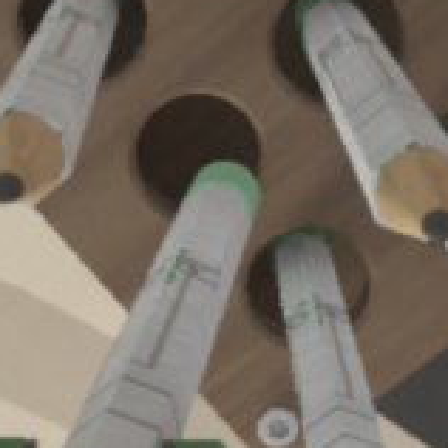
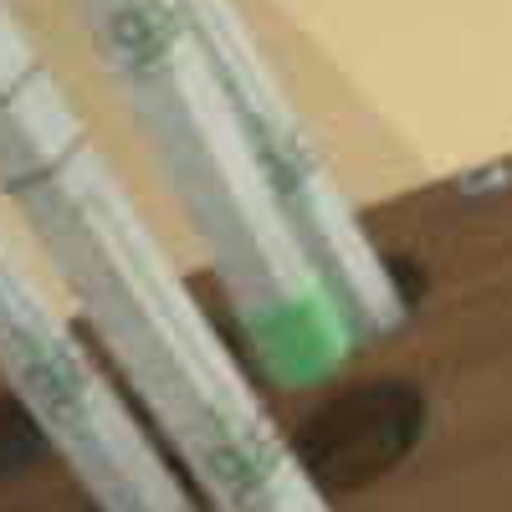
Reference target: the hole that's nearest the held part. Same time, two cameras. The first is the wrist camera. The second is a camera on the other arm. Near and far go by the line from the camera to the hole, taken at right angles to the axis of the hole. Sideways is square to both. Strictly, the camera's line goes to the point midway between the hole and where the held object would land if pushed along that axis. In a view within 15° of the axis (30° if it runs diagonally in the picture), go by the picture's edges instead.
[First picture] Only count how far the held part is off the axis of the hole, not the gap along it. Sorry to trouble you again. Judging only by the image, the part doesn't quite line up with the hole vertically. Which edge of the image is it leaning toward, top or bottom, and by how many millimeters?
Bottom, 2.9 mm
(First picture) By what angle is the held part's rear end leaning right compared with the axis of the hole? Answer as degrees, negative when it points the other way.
-7
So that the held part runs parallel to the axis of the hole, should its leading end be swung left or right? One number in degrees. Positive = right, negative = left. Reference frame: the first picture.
-7
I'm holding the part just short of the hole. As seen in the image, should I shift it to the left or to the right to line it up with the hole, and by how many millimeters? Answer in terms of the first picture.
To the left, 3.5 mm
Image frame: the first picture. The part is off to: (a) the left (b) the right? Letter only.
b
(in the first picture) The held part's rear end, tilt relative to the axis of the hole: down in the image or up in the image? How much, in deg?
0°
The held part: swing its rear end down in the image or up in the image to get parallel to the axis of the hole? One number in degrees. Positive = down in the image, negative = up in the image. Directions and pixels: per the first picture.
0
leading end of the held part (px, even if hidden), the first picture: [226, 193]
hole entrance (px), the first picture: [197, 158]
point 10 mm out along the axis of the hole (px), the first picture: [198, 176]
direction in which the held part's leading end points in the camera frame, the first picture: [0.17, -0.34, 0.92]
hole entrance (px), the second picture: [344, 436]
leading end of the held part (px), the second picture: [311, 363]
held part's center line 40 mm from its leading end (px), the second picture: [145, 41]
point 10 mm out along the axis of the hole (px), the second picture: [299, 362]
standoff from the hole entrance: 0.65 cm
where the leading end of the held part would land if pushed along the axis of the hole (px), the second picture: [339, 410]
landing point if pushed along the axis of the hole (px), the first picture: [225, 180]
